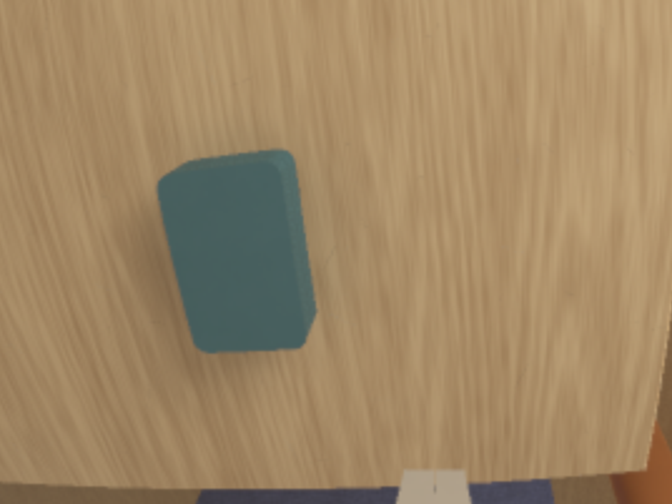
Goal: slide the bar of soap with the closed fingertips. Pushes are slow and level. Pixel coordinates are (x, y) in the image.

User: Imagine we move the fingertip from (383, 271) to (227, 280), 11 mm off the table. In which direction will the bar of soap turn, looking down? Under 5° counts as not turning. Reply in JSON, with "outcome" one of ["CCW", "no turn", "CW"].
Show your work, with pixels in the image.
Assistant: In the image, it goes mostly left.
The center of mass is at (240, 254).
The push's line passes below the center of mass.
Pushing left, below the center of mass, turns it clockwise.
Answer: {"outcome": "CW"}
